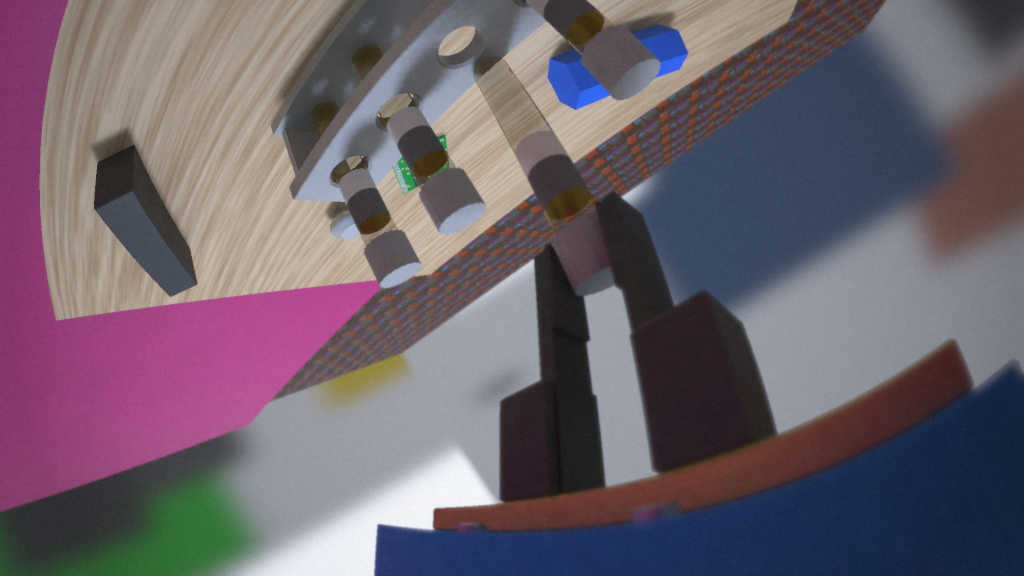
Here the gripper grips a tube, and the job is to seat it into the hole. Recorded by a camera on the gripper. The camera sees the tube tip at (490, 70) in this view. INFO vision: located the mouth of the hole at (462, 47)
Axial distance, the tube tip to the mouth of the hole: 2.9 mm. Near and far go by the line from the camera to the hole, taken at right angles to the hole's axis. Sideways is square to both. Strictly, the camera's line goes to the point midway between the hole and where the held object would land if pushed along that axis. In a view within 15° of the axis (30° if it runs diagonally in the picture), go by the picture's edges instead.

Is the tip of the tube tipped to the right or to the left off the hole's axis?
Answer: right
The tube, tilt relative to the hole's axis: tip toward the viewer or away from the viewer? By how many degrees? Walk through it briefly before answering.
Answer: If it were straight, the tube would be seen about 52° from end-on
It's seen about 37° from end-on
Its back end leans 52 - 37 = 15° toward the viewer, so its tip points away from the viewer
Answer: 15° away
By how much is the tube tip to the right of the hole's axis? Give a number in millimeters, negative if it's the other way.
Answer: 2.2
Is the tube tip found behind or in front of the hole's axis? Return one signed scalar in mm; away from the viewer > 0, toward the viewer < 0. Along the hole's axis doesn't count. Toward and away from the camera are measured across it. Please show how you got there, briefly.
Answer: Tip at (490, 70), hole at (462, 47)
Gap along the axis ≈ 2.9 mm
Pushed straight in, it lands at (486, 66)
Its miss has a component of 28.8 px away from the viewer
Scale that way ≈ 1.81 px/mm
Offset = 28.8 / 1.81 = 15.9 mm
Answer: 15.9
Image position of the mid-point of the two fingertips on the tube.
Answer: (585, 233)
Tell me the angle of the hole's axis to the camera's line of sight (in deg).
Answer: 47
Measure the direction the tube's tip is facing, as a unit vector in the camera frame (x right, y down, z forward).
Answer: [-0.34, -0.87, 0.36]
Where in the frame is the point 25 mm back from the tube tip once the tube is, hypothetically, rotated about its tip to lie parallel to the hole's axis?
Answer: (527, 116)
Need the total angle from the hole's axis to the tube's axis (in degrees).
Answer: 16
